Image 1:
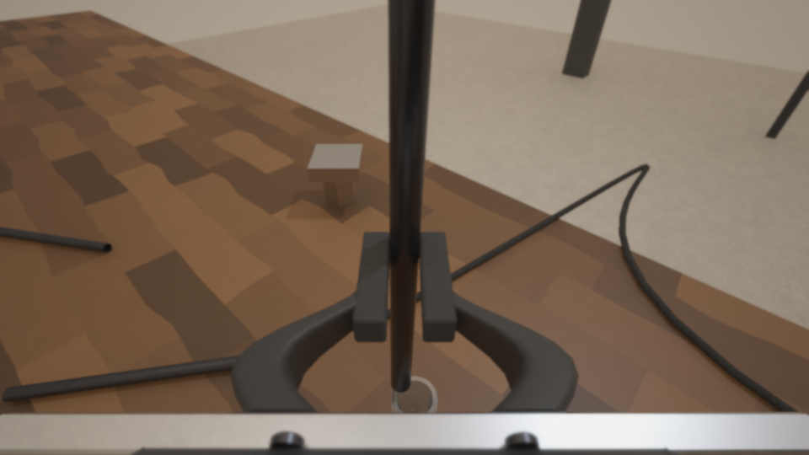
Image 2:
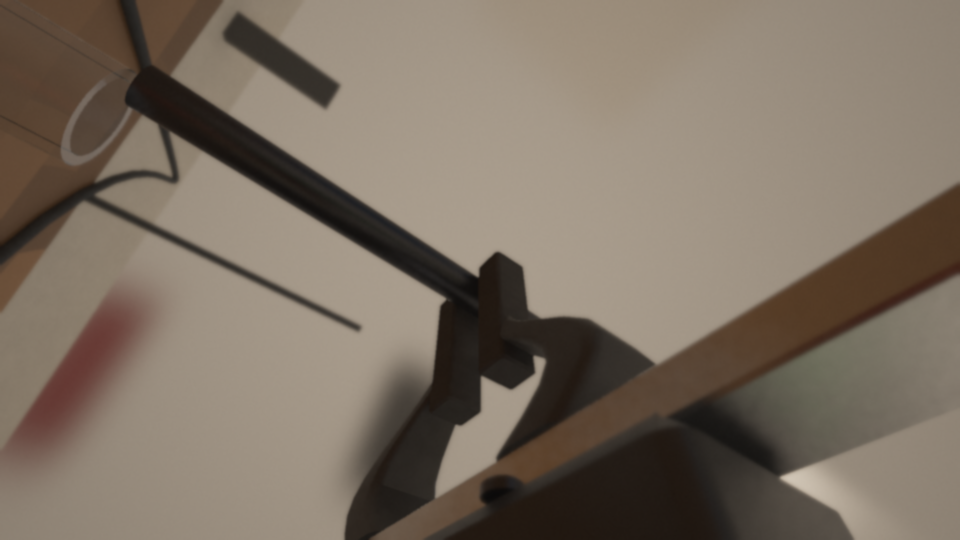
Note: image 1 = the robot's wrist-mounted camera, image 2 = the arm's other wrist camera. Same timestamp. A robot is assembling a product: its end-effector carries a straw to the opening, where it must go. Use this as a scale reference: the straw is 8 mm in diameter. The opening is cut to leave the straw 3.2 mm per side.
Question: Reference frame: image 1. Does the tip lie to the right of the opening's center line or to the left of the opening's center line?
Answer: left
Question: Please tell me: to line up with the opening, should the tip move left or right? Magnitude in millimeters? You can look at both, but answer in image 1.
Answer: right, 5.5 mm
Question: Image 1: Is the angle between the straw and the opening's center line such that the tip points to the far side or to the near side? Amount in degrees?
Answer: far side, 1.2°
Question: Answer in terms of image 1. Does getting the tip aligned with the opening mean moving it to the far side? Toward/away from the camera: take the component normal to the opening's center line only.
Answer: no
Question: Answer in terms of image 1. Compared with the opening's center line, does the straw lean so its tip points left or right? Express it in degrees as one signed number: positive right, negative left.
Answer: -1.2
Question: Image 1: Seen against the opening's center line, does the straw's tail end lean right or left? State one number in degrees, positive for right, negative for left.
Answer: 1.2
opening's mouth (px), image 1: [414, 398]
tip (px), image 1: [400, 382]
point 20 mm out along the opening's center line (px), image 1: [415, 370]
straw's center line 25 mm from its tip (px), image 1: [401, 348]
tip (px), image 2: [141, 85]
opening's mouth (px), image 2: [102, 117]
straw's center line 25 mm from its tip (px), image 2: [284, 176]
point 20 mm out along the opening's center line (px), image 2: [229, 187]
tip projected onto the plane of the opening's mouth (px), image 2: [131, 79]
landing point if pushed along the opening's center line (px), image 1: [400, 384]
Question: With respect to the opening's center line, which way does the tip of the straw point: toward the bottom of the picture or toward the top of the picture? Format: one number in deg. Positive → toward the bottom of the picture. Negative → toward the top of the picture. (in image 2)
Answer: -1.7
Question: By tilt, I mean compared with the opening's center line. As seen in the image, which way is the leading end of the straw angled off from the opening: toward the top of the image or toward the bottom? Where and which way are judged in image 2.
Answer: top
